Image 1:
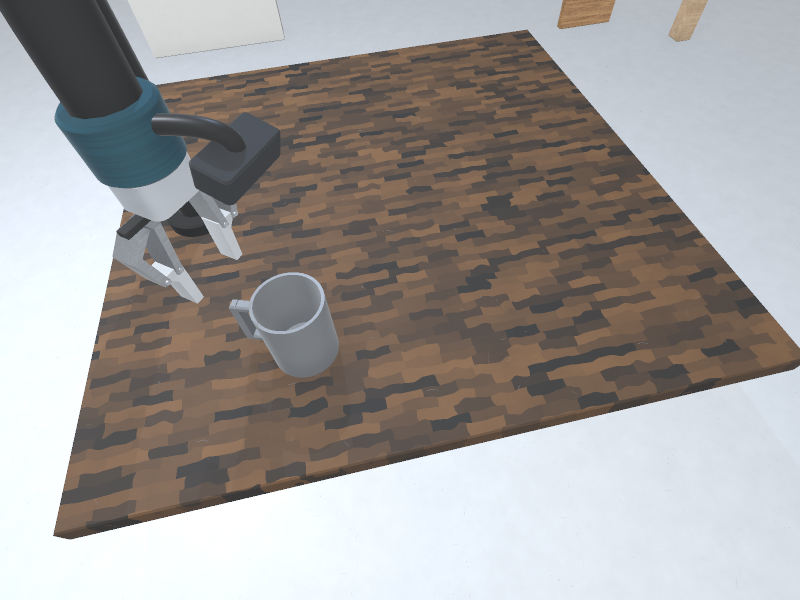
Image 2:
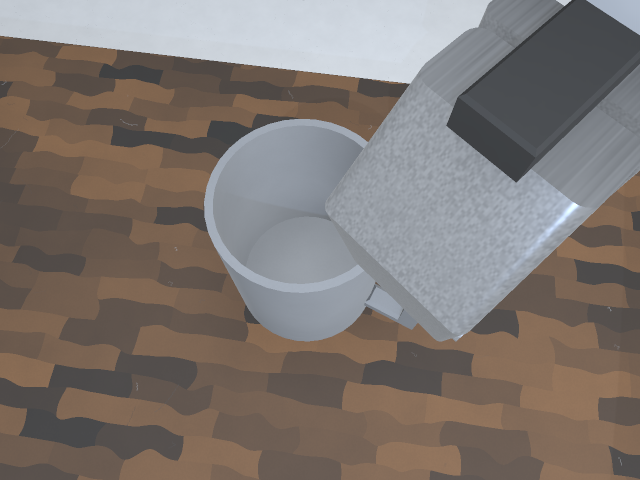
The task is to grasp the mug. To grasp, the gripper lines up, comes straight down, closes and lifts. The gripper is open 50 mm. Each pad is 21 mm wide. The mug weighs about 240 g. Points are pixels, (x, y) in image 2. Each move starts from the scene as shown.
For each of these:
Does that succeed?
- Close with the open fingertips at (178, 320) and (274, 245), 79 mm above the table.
Yes.
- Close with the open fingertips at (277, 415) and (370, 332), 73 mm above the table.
No.
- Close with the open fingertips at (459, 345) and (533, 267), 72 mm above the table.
No.
